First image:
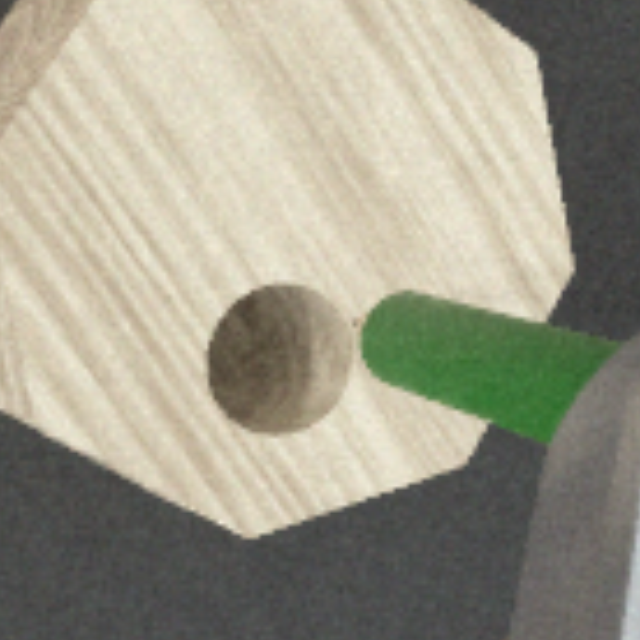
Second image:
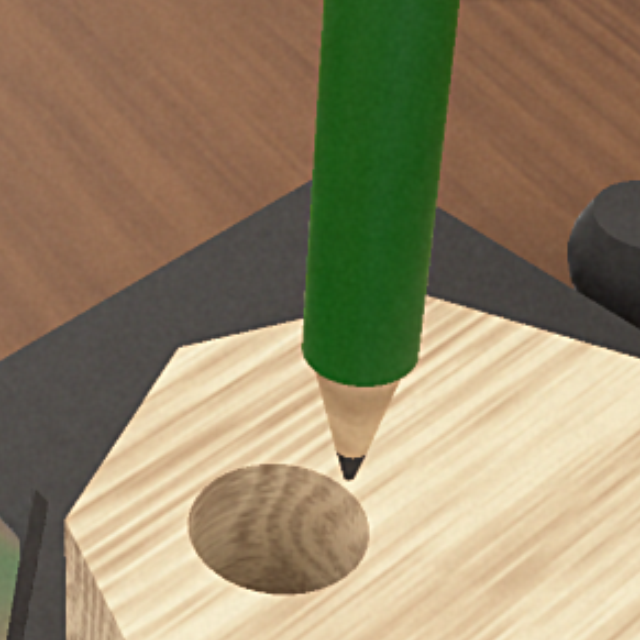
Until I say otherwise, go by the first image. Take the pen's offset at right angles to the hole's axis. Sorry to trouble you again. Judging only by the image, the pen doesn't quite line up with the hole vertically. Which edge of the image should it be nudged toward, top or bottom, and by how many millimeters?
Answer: Bottom, 6.2 mm
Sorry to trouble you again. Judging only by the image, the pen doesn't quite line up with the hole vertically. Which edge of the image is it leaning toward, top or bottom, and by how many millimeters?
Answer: Top, 6.2 mm
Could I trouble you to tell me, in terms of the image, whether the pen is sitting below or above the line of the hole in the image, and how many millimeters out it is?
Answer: Above, 6.2 mm
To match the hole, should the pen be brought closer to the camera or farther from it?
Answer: Closer
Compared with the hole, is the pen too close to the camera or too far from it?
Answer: Too far
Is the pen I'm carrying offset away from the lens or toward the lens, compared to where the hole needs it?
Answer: It's offset away from the lens.
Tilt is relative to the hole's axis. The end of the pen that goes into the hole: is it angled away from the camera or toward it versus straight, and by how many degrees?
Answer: Away from the camera, 4°
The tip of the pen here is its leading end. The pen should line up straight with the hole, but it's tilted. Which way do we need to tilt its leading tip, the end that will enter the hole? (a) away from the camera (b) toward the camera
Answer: b
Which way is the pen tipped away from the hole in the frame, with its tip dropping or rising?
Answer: rising
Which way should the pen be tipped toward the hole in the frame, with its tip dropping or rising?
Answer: dropping
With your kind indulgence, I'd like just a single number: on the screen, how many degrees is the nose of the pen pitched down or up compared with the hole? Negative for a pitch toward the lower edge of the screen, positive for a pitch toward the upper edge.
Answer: +2°
